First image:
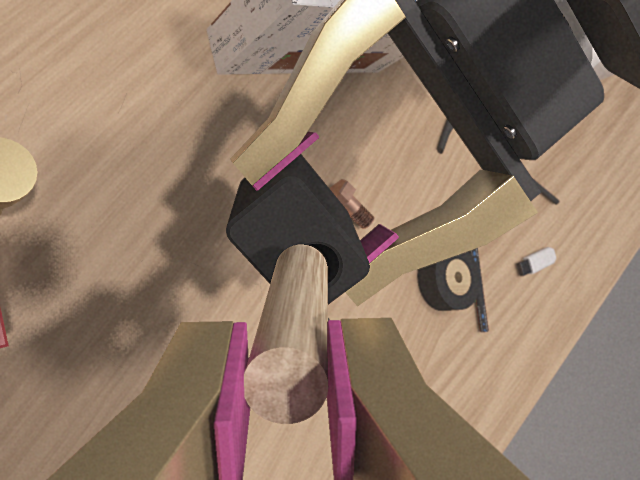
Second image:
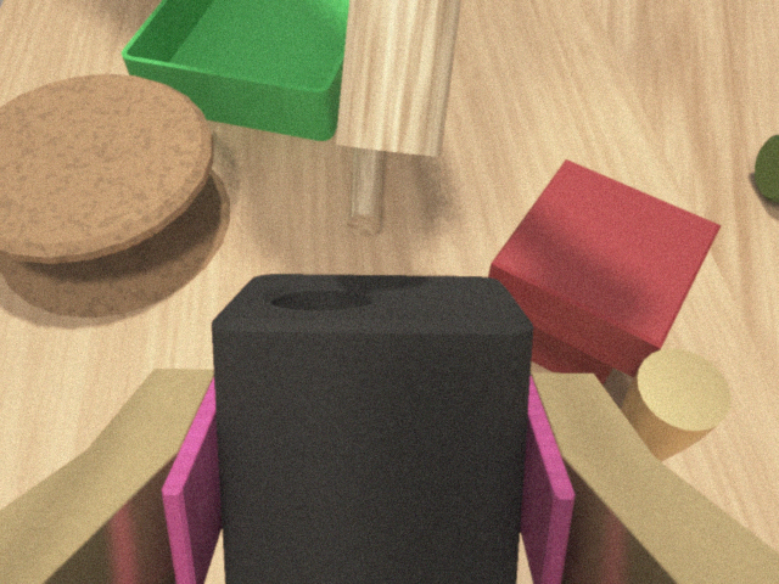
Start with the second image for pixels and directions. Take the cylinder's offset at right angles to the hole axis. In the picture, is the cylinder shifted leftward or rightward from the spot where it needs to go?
It's shifted rightward.

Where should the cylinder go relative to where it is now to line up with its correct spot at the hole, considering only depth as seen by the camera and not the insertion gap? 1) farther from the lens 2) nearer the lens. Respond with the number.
1

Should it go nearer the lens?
No

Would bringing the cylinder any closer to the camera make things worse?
Yes

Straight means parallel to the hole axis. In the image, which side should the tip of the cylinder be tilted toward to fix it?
Right

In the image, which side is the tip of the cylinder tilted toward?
Left

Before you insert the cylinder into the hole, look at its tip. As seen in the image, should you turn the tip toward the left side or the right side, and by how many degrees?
The right side, 6 degrees
